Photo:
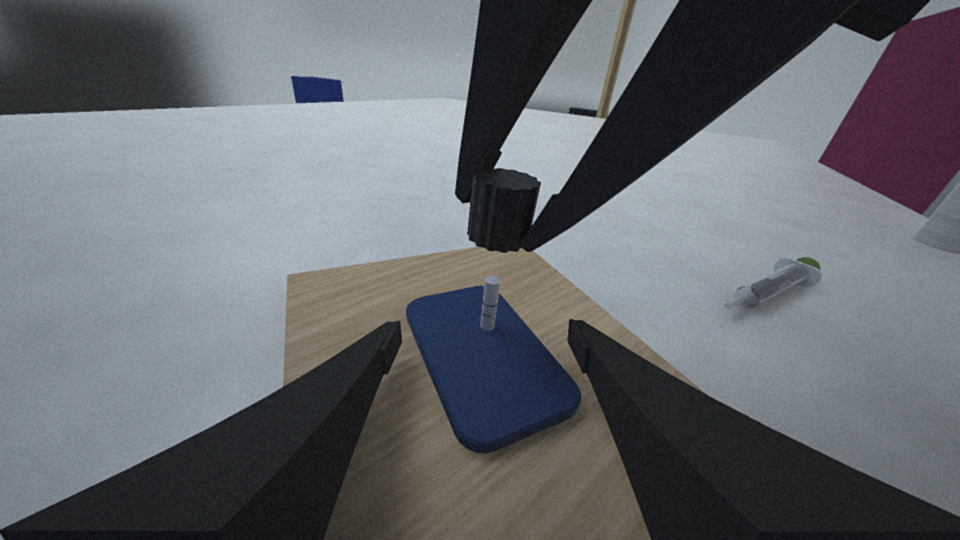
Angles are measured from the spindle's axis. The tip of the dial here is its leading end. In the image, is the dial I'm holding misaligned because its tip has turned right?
No
